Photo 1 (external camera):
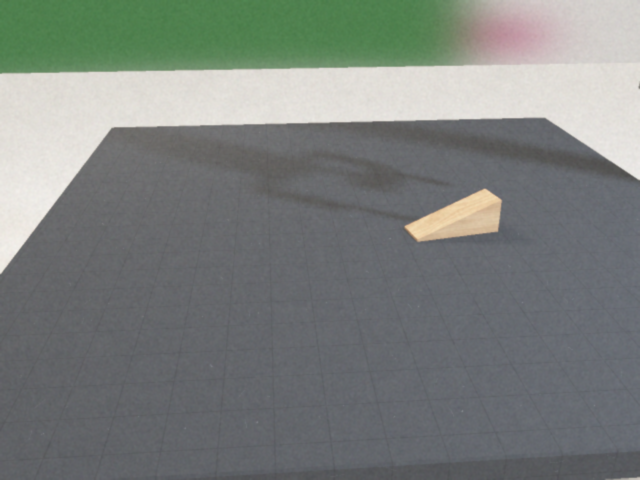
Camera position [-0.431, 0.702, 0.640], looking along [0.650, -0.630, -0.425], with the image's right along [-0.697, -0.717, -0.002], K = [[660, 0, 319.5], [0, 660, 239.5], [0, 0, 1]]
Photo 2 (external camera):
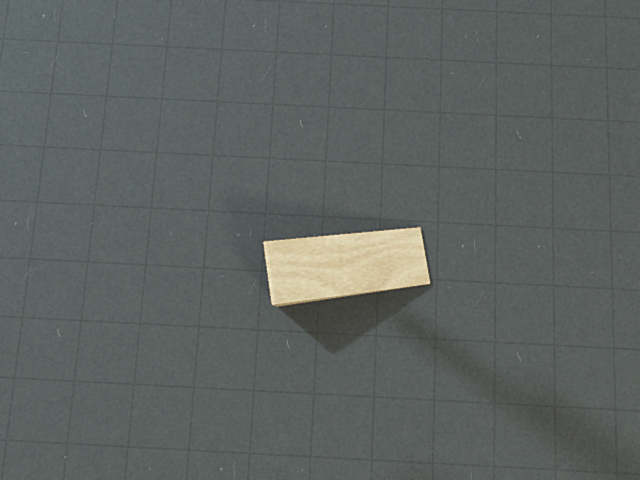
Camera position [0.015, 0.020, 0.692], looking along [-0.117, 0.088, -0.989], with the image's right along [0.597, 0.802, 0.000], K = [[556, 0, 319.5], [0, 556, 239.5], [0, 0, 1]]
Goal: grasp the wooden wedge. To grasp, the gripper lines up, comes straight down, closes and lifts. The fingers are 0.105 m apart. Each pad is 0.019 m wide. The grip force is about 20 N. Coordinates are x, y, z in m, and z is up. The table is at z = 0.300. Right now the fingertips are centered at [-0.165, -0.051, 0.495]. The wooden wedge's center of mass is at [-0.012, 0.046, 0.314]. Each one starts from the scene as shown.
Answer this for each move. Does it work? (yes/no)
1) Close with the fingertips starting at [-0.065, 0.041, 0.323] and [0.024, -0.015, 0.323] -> yes
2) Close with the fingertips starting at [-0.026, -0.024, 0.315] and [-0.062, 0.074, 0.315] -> no
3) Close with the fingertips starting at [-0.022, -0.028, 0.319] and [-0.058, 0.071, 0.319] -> no
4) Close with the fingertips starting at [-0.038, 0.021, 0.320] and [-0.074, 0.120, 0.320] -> no
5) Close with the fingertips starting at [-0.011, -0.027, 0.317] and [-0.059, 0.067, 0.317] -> no
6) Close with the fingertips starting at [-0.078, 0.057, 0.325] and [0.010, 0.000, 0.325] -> yes
